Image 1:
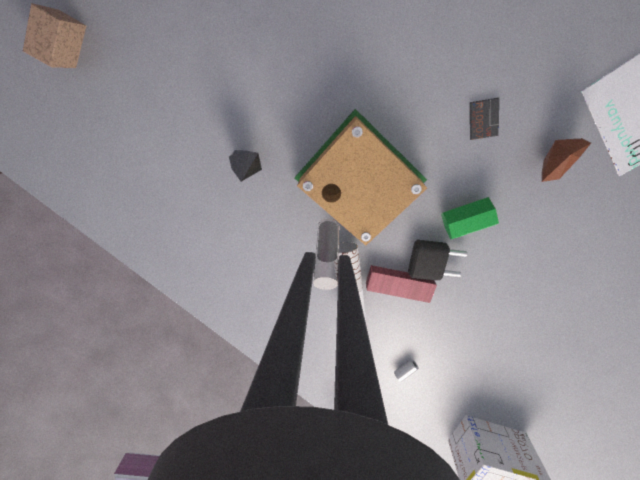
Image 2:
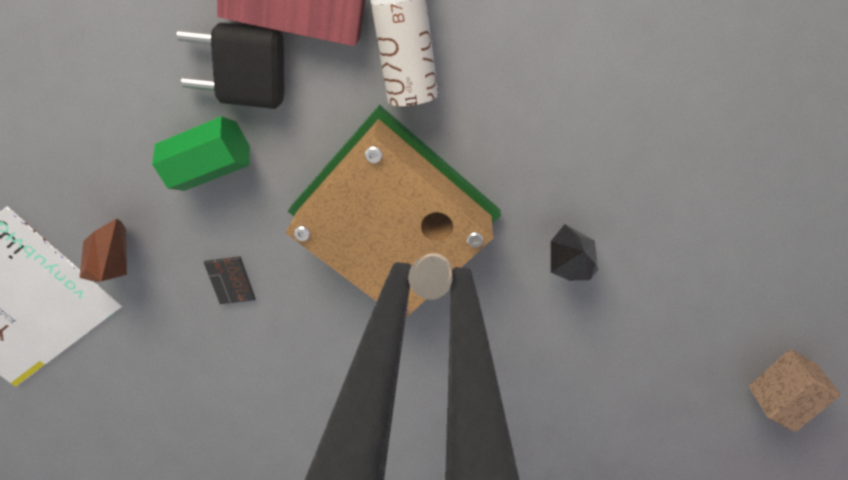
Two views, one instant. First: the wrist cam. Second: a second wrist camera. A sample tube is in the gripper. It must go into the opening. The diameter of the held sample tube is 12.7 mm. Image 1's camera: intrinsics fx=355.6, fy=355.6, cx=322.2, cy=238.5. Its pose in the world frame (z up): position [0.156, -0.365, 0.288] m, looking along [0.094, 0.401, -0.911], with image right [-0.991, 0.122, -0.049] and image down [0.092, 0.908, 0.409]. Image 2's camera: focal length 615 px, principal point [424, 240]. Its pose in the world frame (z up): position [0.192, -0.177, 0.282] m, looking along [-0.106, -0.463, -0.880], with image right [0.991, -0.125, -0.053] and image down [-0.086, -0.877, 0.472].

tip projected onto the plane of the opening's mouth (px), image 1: [330, 201]

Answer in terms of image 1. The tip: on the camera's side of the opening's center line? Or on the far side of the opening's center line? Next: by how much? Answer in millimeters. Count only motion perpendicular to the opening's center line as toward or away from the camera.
far side, 5.7 mm

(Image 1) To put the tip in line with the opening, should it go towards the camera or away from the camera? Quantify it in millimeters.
towards, 5.7 mm
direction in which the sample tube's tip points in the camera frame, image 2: [0.04, 0.00, 1.00]
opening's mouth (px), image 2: [437, 226]
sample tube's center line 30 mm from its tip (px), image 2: [431, 275]
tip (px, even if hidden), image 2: [433, 271]
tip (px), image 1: [328, 225]
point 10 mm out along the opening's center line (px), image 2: [436, 237]
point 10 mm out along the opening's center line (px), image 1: [331, 197]
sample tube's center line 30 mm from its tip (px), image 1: [326, 268]
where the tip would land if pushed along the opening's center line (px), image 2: [438, 214]

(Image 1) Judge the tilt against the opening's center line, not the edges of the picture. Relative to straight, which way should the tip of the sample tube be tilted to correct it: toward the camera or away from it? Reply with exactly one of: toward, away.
away

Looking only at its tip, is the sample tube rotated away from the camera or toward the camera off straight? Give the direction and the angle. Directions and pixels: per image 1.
Toward the camera, 28°
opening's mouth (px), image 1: [331, 193]
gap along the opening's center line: 45.7 mm
